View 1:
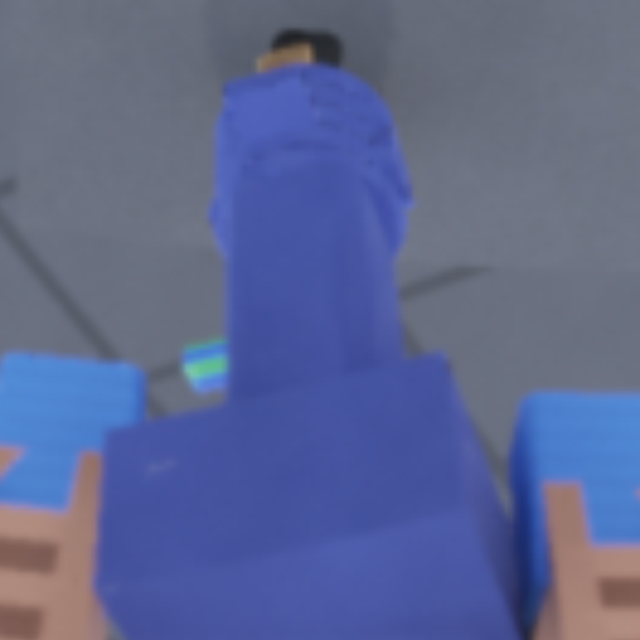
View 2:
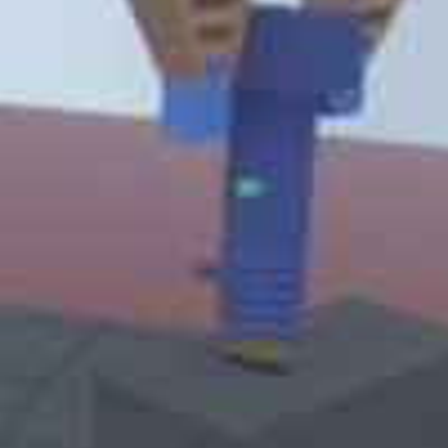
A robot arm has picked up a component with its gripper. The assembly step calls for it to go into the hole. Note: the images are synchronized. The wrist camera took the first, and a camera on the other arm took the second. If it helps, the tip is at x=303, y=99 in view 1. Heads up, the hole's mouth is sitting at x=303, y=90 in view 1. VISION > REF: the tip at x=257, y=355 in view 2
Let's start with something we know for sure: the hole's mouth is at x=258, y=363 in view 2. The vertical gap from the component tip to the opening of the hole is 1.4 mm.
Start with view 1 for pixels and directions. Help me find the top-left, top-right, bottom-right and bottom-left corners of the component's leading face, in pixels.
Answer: x=259, y=56, x=308, y=42, x=345, y=140, x=298, y=153
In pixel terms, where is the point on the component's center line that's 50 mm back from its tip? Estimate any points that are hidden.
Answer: x=330, y=559
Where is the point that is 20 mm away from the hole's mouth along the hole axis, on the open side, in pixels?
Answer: x=292, y=250
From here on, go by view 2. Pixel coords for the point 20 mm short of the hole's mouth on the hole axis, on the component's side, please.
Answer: x=263, y=250
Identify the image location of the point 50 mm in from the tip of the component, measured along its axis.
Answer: x=277, y=60
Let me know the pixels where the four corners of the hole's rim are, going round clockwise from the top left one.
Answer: x=220, y=356, x=243, y=349, x=296, y=369, x=273, y=377
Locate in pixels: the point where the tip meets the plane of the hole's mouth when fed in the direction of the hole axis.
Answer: x=257, y=362
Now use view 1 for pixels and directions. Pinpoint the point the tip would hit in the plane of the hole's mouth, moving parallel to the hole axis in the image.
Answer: x=303, y=89
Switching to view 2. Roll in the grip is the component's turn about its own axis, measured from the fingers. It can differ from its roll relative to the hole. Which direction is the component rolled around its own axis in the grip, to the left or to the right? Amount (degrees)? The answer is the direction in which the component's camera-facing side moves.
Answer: right, 21 deg
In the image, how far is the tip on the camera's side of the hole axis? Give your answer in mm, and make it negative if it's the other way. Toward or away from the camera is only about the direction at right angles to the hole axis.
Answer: -0.1
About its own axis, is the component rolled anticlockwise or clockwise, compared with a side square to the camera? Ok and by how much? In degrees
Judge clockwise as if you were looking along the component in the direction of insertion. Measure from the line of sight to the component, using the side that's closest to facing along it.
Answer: Unclear from this view: somewhere between 26 deg clockwise and 6 deg anticlockwise. A closer look or another angle would help.
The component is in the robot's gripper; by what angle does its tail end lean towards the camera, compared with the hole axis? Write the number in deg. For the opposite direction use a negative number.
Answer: -5
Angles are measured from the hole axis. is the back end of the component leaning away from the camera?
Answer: yes
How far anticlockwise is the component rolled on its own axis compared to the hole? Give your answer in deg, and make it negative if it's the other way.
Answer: 21
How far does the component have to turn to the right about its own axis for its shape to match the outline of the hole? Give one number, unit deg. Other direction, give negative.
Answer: -21
